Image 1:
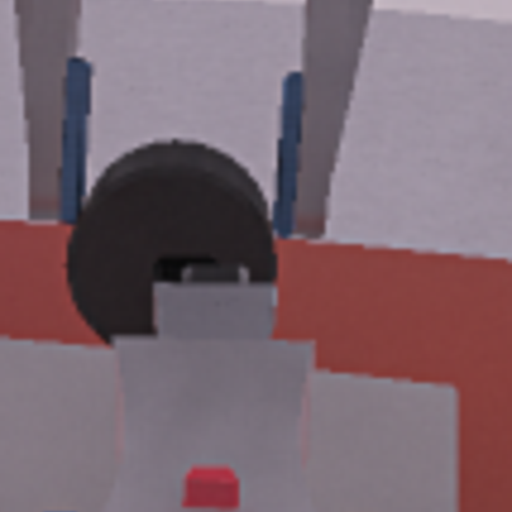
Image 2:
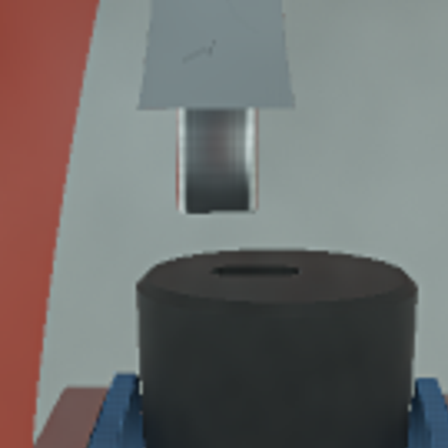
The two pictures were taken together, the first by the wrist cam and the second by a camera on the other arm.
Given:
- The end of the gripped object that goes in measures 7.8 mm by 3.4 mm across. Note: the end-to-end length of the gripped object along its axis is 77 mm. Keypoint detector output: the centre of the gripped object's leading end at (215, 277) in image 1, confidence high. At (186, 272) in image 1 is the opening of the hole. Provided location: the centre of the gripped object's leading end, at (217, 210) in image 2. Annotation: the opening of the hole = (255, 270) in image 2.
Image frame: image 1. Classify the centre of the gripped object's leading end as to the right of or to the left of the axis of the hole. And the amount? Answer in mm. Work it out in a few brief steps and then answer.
Tip at (215, 277), hole at (186, 272)
Gap along the axis ≈ 6.2 mm
Pushed straight in, it lands at (215, 262)
Its miss has a component of 28.1 px to the right
Scale that way ≈ 7.66 px/mm
Offset = 28.1 / 7.66 = 3.7 mm
=> 3.7 mm right

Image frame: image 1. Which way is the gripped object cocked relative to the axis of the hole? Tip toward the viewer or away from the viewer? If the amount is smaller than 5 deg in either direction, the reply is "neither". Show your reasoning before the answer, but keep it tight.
Tip at (215, 277)
50 mm back along its center line: (211, 468)
If it were straight, that would be at (209, 468)
The difference has a component of 0.0 px toward the viewer
At about 10.48 px/mm, that's 0.0 / 10.48 = 0.0 mm
Its back end leans asin(0.0 / 50) = 0° that way
=> neither
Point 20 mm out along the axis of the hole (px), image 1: (181, 327)
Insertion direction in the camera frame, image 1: [0.04, -0.46, 0.89]
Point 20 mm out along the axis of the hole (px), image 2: (256, 66)
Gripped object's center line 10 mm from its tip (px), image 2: (216, 106)
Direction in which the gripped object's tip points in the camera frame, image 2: [-0.01, 0.95, 0.30]
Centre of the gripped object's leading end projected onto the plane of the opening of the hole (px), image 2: (217, 273)
